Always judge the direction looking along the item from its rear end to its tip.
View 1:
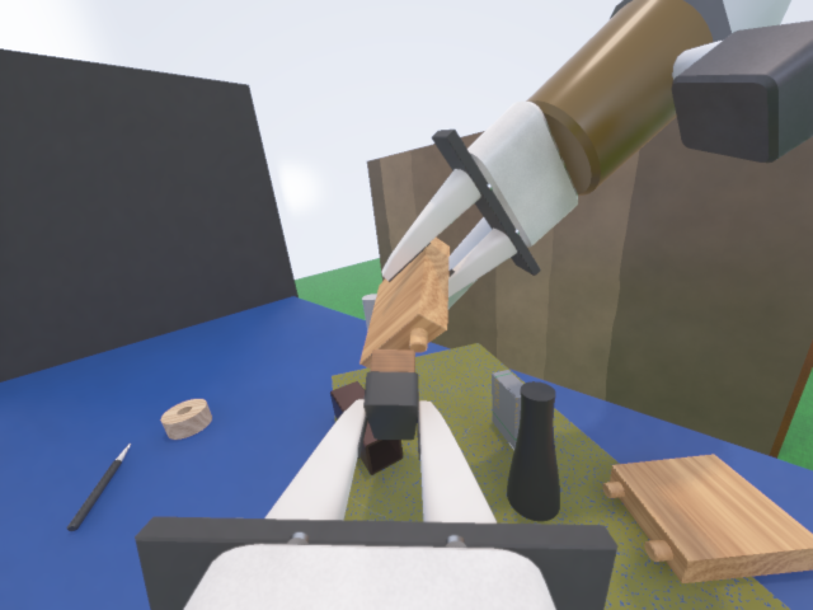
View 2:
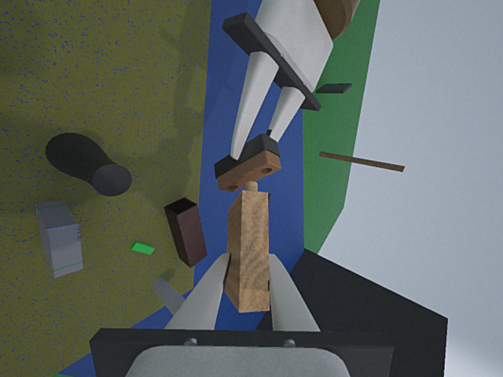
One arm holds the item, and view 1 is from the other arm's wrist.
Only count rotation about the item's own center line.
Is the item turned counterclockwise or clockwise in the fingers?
clockwise
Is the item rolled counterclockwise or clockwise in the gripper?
clockwise
